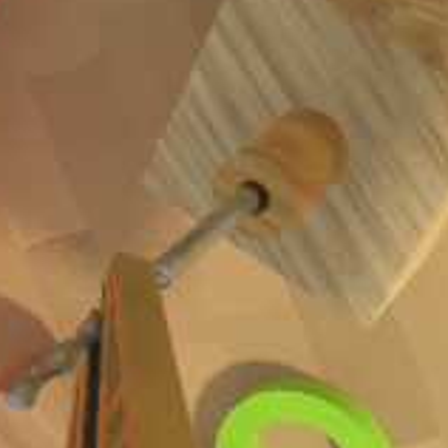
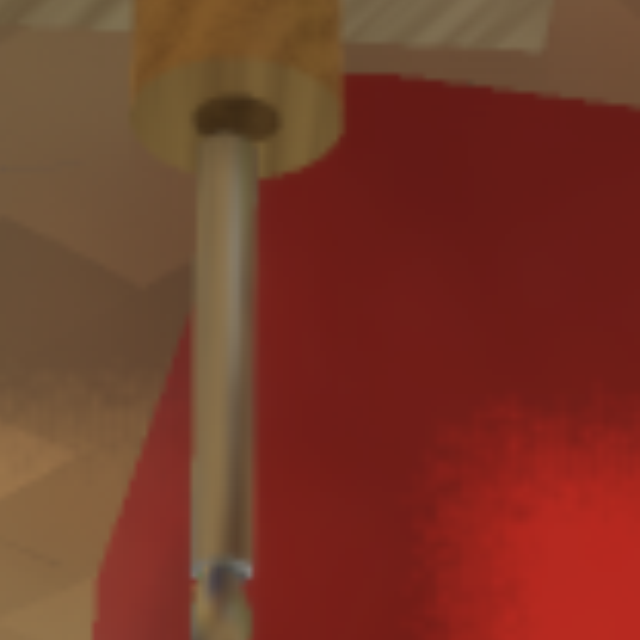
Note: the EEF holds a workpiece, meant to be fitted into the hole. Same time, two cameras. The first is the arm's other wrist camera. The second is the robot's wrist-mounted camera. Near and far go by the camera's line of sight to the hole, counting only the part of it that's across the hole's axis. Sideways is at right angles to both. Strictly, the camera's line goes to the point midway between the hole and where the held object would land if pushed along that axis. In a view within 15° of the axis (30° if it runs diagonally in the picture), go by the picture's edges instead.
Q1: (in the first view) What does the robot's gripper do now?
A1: It's lined up and straight, so push it straight in.

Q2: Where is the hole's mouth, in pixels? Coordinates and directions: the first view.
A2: (253, 197)

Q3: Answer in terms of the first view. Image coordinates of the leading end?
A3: (248, 197)

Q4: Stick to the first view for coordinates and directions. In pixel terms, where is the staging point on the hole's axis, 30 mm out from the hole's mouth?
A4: (150, 288)

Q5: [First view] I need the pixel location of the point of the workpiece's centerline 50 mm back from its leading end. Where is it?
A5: (59, 362)

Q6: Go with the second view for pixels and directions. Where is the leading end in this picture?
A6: (227, 145)

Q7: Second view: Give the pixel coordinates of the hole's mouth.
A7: (236, 120)

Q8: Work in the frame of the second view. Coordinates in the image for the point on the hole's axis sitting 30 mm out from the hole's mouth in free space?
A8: (230, 604)

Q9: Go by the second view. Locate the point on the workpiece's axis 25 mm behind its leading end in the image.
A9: (222, 547)

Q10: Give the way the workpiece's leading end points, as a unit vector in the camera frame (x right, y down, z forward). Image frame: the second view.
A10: [-0.01, -0.94, 0.35]

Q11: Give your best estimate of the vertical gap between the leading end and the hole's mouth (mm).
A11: 1 mm

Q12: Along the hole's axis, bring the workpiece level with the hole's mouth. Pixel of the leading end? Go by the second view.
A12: (227, 122)

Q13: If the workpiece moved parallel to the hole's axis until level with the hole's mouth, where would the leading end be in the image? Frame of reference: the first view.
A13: (252, 193)
